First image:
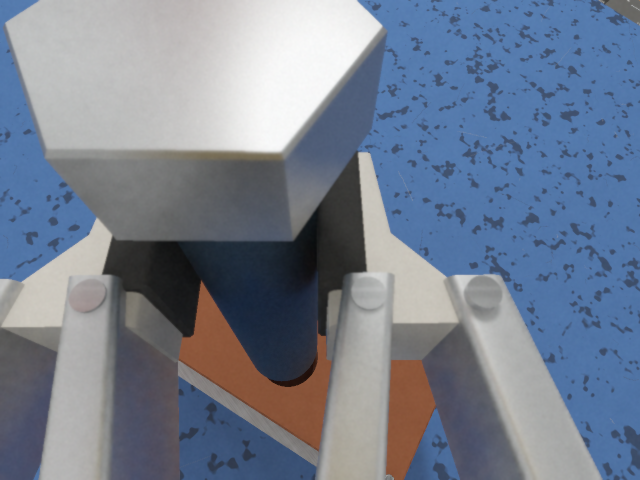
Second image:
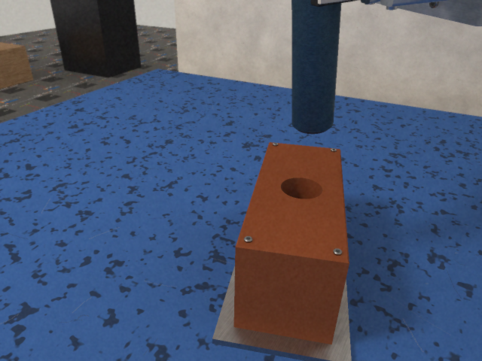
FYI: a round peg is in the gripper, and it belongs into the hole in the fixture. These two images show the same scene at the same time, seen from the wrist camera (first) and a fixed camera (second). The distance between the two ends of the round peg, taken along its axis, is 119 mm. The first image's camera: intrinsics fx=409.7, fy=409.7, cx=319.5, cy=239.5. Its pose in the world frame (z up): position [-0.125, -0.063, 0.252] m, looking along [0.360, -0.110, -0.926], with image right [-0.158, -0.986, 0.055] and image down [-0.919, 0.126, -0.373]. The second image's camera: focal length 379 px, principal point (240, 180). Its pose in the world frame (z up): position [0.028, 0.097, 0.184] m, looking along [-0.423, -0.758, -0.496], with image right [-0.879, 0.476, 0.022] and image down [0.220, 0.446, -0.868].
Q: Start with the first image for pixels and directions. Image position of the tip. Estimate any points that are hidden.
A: (283, 347)
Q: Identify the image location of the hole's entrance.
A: (288, 355)
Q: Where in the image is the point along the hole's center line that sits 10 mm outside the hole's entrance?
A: (288, 353)
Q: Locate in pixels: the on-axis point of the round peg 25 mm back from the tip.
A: (277, 325)
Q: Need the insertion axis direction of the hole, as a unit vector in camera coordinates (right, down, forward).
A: [-0.06, 0.37, 0.93]
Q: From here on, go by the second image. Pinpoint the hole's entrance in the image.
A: (301, 187)
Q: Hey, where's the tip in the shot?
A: (312, 126)
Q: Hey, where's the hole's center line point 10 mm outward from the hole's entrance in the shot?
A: (303, 173)
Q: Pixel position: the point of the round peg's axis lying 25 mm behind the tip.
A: (313, 83)
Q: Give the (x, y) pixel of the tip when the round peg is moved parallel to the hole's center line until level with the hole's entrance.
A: (304, 188)
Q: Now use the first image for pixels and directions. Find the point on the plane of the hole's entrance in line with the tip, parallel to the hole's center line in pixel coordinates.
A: (286, 359)
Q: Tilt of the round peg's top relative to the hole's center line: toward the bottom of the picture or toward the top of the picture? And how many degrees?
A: 7° up
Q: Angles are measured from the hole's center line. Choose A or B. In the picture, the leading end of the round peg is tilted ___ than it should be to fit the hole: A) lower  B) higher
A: A
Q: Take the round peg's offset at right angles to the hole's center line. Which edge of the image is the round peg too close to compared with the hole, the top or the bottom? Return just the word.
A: bottom
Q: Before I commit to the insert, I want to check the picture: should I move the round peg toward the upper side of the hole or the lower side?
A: Move it toward the upper side in the picture.
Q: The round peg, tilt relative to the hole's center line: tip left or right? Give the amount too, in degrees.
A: 3° right
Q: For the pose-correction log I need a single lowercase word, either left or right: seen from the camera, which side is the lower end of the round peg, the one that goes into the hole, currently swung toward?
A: right
